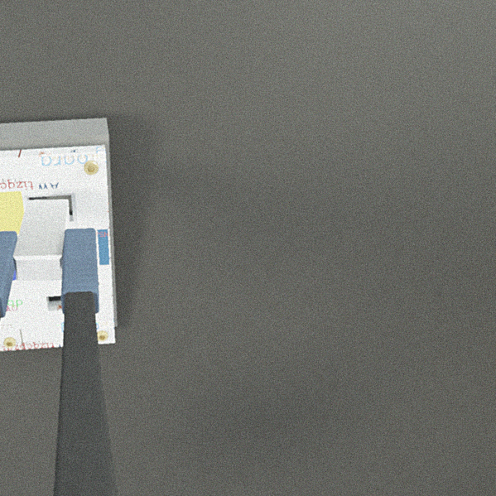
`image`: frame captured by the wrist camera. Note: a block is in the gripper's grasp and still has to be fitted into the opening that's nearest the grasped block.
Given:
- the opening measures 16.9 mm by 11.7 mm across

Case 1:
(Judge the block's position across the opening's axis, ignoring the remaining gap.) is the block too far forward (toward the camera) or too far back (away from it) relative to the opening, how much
too far forward, 6.3 mm
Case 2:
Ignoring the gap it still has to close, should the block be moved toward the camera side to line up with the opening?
No
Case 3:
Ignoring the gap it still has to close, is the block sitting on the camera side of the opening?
Yes
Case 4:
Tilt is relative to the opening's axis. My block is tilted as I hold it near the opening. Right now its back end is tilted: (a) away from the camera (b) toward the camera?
a
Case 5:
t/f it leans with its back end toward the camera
false
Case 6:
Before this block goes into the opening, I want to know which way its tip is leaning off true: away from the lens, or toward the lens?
Toward the lens
